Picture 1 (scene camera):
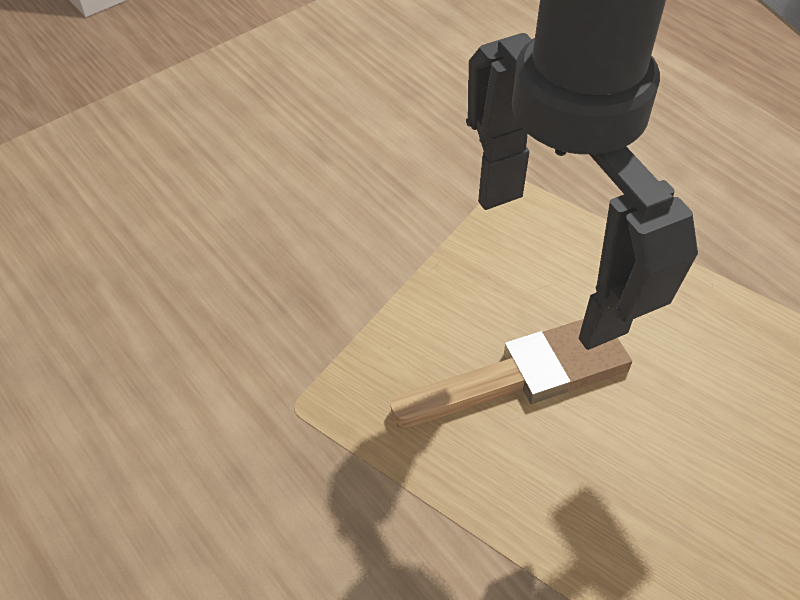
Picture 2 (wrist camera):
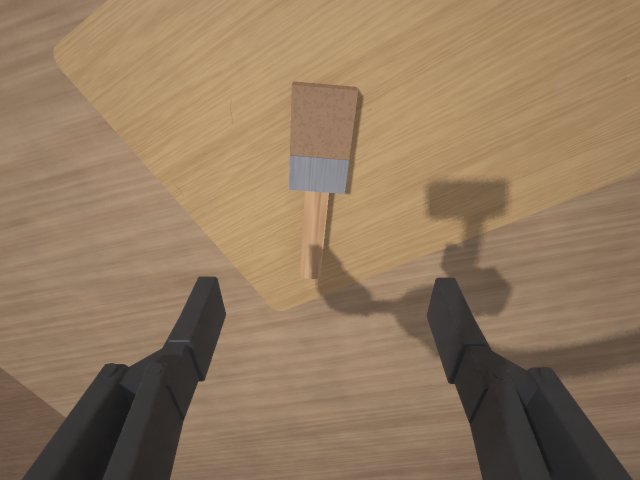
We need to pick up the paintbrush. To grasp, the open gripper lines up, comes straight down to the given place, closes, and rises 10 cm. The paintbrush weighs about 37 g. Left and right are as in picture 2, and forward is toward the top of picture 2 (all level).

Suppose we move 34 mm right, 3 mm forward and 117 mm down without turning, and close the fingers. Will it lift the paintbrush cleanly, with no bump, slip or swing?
No.

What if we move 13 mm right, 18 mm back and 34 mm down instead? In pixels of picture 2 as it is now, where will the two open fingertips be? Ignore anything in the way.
[265, 278] and [432, 278]

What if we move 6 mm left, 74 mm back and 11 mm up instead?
[228, 406] and [399, 408]

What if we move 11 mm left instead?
[198, 296] and [406, 297]

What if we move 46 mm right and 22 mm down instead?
[321, 267] and [508, 267]

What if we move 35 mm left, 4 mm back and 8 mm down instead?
[156, 290] and [351, 291]

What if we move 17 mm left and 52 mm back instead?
[207, 364] and [380, 366]

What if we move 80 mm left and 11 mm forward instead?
[40, 276] and [253, 277]
